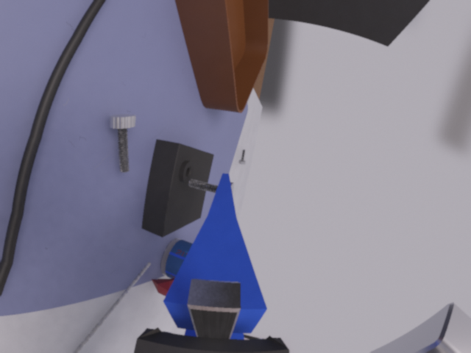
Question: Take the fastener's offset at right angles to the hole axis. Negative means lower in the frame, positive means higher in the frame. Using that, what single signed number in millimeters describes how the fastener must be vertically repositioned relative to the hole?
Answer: +7 mm

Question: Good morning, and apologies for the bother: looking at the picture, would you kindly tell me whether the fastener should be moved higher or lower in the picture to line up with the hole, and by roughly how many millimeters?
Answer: Higher, by 7 mm
